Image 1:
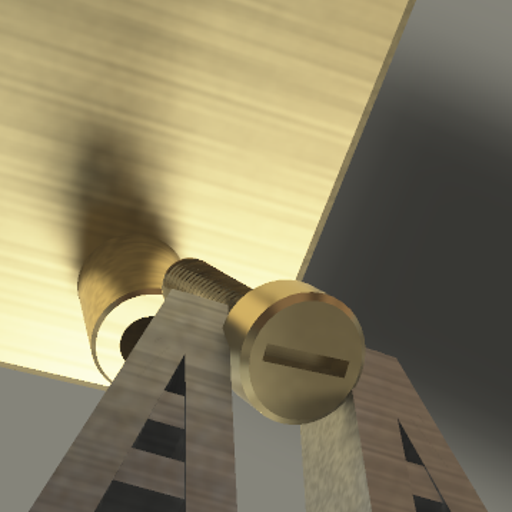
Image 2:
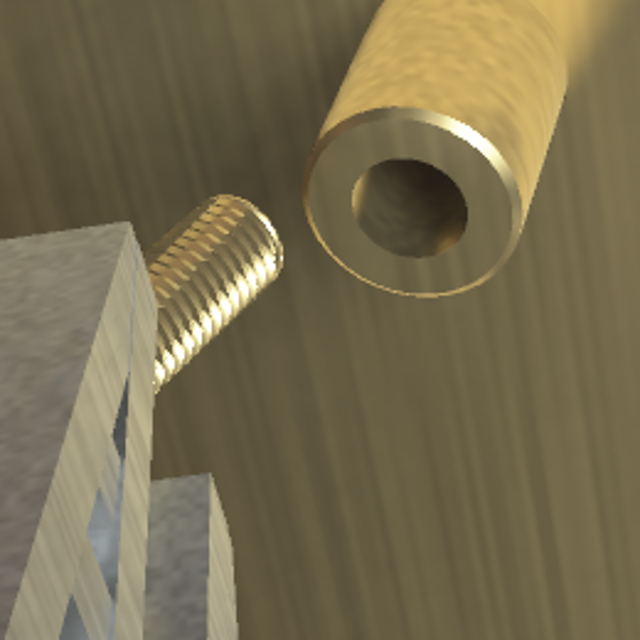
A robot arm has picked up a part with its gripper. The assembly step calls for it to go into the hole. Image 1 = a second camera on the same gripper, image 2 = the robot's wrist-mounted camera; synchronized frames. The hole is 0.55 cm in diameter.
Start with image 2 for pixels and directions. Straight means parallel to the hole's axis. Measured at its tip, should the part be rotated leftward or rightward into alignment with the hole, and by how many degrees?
Leftward, 14.9°
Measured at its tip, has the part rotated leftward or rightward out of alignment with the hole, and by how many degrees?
Rightward, 14.9°
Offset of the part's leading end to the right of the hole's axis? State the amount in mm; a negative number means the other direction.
-6.6
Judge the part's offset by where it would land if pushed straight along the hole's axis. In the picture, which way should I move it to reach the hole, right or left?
right
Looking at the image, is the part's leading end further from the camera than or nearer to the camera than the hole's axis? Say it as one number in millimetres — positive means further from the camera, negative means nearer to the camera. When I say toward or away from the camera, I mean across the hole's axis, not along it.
3.3
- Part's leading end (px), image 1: [187, 285]
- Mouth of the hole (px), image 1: [150, 344]
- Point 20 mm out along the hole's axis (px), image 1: [186, 461]
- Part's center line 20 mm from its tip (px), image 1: [281, 344]
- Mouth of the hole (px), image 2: [409, 208]
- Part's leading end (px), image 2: [239, 241]
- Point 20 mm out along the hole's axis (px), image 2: [303, 483]
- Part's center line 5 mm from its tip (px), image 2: [183, 292]
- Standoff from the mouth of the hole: 3.0 mm
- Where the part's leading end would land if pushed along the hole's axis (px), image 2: [256, 205]
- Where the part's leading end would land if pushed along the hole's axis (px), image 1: [182, 270]
